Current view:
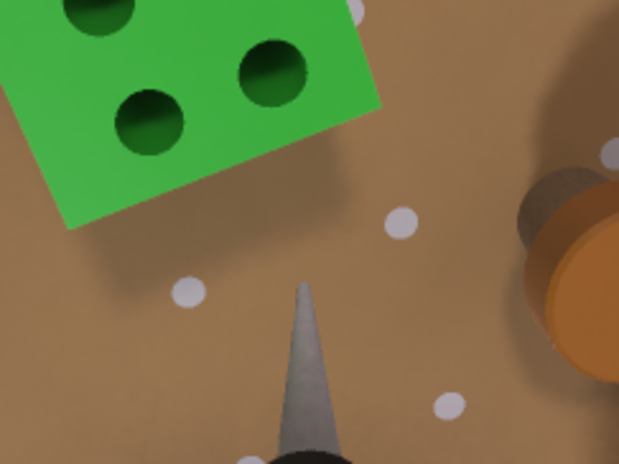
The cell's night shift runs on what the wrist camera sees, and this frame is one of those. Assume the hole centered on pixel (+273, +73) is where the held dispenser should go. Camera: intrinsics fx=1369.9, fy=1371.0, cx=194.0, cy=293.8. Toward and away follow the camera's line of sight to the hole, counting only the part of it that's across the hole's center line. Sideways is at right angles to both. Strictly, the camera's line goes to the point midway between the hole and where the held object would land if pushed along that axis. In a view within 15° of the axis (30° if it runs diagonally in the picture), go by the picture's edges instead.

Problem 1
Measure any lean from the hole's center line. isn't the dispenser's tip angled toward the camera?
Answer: yes

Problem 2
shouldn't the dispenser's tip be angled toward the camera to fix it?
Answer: no

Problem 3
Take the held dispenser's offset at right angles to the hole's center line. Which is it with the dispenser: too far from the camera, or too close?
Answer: Too far from the camera, 11.4 mm.

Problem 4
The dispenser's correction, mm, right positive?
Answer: 7.2 mm

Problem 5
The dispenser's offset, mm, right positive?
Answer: -7.2 mm

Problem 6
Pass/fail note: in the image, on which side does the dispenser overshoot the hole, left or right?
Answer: Left

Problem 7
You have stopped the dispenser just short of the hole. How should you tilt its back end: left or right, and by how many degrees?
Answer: Right, 12.9°

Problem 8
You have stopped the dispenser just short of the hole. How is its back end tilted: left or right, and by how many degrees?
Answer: Left, 12.9°
